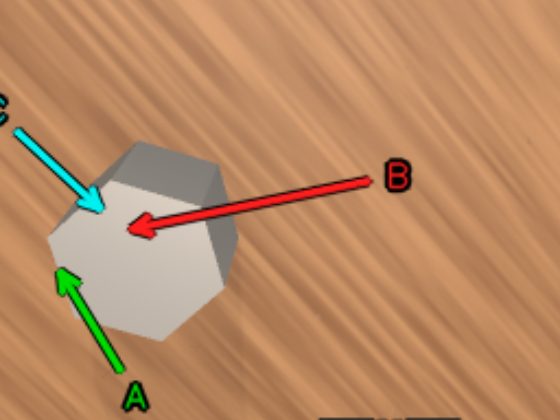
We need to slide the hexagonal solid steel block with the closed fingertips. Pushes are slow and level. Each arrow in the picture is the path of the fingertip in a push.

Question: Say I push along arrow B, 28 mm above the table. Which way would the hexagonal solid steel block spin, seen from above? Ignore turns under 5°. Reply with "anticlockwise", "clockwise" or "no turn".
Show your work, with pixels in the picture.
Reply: The push goes from (367, 181) to (132, 228).
In the picture, it goes mostly left.
The center of mass is at (149, 237). Projected to the push's height, it's at (140, 255).
The push's line passes above the center of mass.
Pushing left, above the center of mass, turns it counterclockwise.
Answer: anticlockwise
